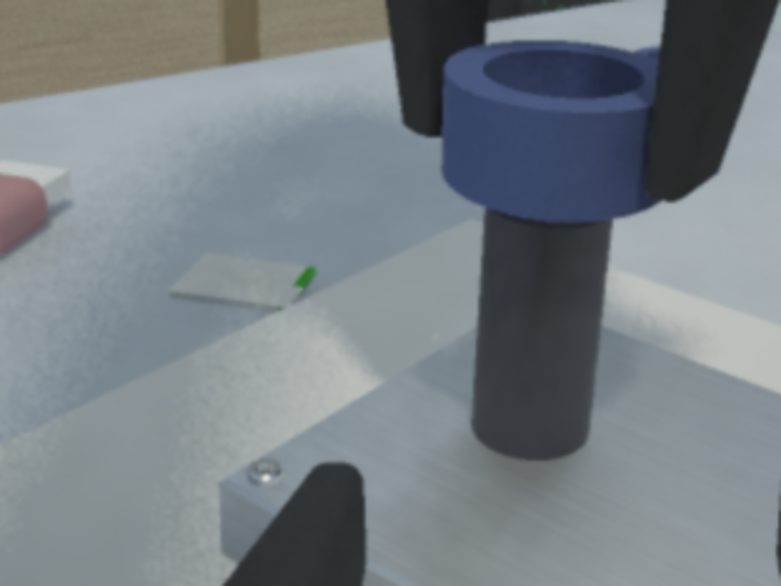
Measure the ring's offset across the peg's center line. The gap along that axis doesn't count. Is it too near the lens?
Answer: Yes
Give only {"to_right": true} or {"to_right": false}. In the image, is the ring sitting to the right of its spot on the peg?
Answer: {"to_right": true}
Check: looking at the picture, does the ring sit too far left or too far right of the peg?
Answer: Too far right
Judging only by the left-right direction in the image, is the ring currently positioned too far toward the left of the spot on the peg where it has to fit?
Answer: No
